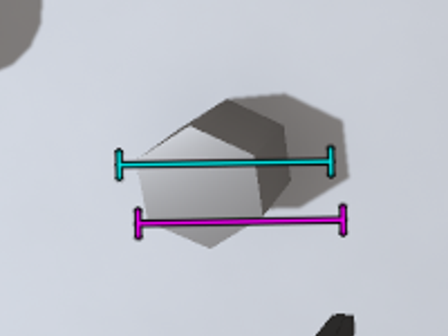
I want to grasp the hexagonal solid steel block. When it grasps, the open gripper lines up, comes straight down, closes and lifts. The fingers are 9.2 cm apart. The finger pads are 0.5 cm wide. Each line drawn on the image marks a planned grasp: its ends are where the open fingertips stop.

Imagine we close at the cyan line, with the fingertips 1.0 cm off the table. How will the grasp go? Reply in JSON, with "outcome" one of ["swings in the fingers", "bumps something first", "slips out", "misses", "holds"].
{"outcome": "holds"}
